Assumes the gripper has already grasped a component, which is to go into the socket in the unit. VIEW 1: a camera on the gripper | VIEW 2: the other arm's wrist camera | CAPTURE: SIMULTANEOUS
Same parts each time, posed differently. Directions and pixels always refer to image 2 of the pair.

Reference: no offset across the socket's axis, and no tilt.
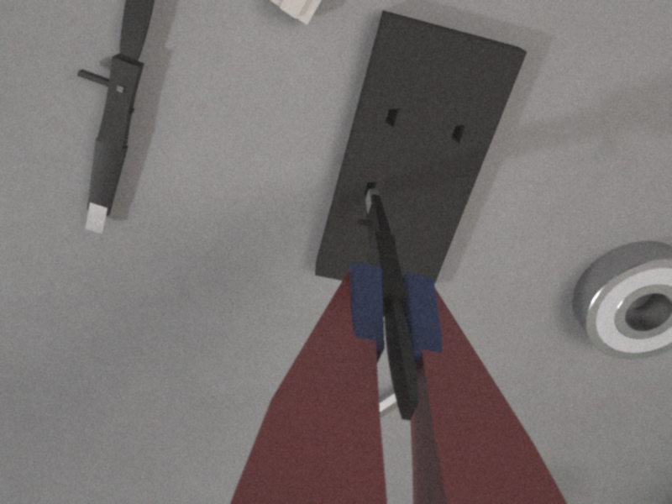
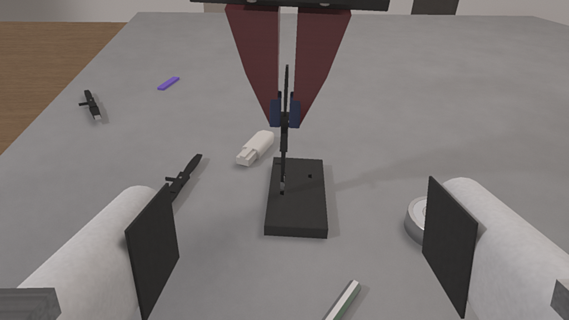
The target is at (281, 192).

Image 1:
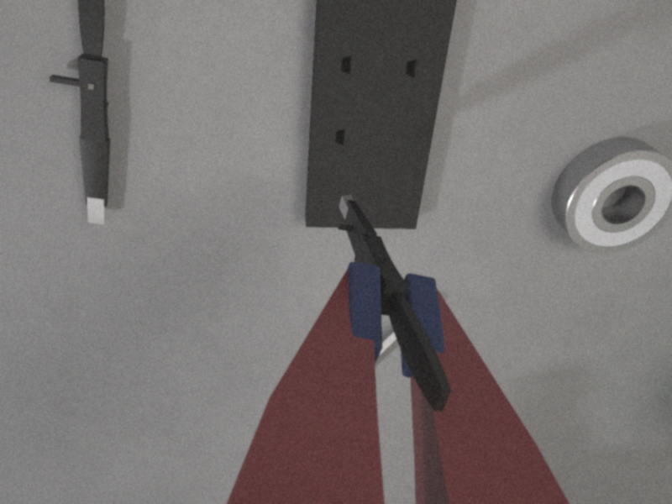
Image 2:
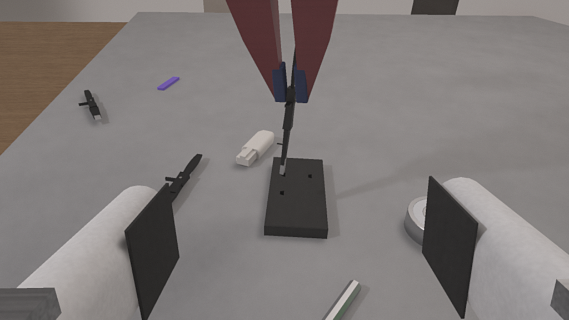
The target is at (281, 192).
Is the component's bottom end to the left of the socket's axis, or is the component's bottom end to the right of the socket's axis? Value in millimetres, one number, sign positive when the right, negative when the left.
-0.5

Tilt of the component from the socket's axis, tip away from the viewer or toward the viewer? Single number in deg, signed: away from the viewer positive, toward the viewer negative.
-6

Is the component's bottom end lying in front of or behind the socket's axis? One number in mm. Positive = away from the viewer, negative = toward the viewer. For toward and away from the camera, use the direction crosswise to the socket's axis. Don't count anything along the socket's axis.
-11.1

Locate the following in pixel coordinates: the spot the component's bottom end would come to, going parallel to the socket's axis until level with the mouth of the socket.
(280, 202)

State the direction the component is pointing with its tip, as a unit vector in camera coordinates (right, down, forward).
[-0.11, 0.90, 0.43]

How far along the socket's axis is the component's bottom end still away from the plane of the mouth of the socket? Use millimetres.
24.6 mm
